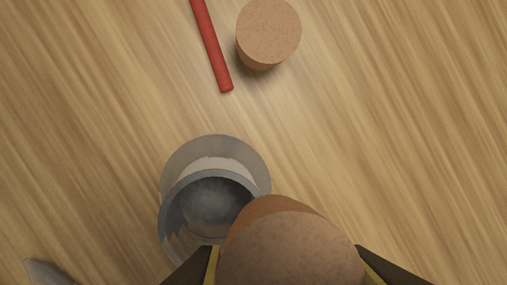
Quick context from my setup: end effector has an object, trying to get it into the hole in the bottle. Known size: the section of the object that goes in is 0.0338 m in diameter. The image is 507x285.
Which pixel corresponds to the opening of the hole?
(214, 224)

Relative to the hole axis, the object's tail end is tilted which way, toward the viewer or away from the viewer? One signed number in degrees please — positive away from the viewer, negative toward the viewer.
-2

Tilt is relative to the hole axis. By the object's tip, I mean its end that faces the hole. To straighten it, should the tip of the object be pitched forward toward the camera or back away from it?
The tip should be pitched forward toward the camera.

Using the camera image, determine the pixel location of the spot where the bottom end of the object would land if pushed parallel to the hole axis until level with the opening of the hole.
(272, 232)

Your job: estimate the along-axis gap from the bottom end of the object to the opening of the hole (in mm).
1 mm

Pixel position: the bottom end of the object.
(273, 233)

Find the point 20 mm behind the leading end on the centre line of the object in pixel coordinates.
(279, 254)

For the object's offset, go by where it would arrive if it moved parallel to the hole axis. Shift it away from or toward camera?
Toward

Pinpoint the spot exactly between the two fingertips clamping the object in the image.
(280, 251)

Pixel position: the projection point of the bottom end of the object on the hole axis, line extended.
(214, 225)
